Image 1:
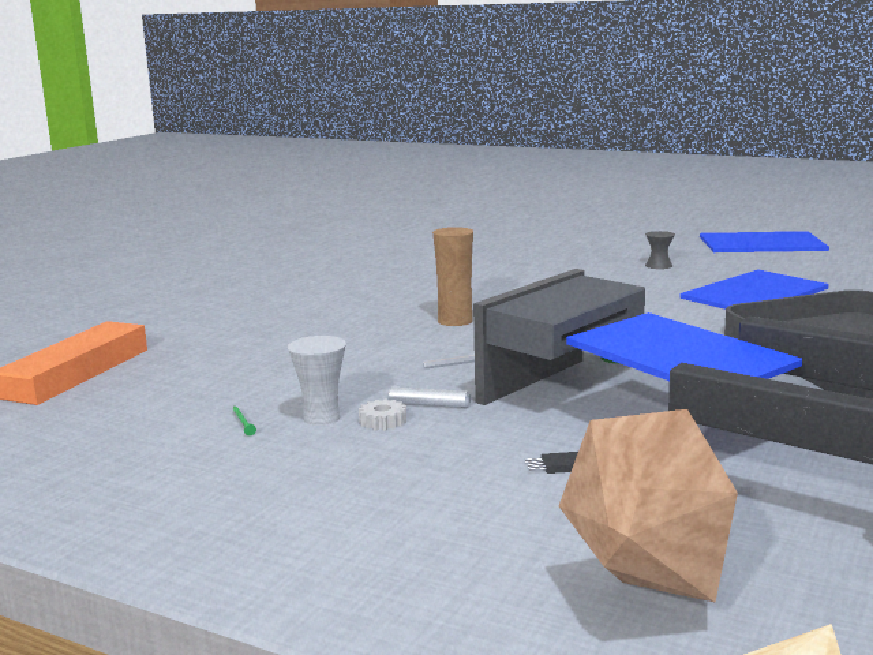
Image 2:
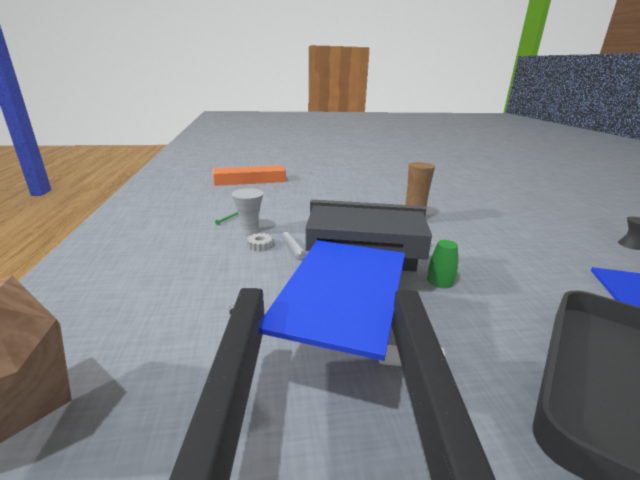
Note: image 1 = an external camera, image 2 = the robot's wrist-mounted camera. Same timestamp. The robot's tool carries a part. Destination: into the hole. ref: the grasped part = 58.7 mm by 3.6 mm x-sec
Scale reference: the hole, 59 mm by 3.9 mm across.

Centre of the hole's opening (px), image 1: [595, 324]
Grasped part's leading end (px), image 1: [608, 327]
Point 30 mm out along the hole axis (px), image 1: [645, 336]
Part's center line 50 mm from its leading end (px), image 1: [684, 352]
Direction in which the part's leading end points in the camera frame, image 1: [-0.59, -0.24, 0.77]
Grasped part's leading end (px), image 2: [359, 248]
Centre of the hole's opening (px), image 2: [359, 243]
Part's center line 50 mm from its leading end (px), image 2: [341, 289]
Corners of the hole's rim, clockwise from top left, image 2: [316, 238], [403, 243], [402, 249], [316, 243]
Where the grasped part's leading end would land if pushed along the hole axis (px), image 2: [359, 243]
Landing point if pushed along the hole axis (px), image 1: [595, 324]
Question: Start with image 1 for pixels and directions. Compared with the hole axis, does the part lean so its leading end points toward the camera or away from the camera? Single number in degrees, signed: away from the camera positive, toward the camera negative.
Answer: 10
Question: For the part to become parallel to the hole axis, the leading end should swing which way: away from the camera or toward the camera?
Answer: Toward
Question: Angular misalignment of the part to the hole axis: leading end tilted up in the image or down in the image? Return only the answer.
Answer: Up
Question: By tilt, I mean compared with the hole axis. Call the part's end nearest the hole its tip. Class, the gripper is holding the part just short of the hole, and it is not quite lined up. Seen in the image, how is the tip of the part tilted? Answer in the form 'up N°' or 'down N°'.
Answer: up 4°
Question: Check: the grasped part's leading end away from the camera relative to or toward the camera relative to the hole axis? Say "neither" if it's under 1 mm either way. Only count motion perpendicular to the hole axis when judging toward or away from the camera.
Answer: neither
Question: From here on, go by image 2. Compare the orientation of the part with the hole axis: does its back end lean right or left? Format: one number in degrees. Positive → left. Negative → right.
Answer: 11
